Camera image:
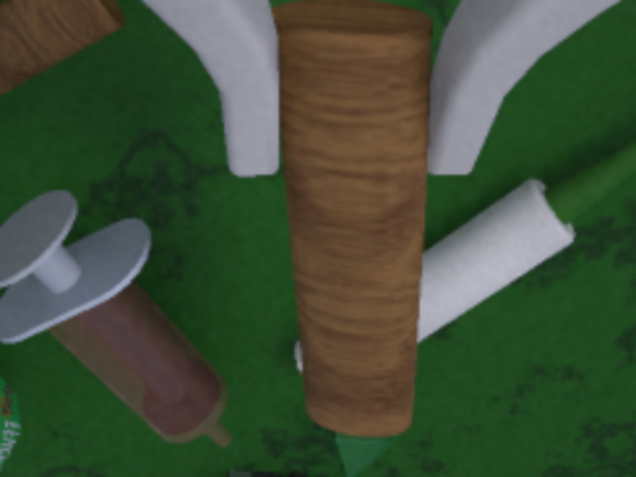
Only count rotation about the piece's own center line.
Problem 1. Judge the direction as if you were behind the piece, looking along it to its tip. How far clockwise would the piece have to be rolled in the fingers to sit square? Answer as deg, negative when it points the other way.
-15
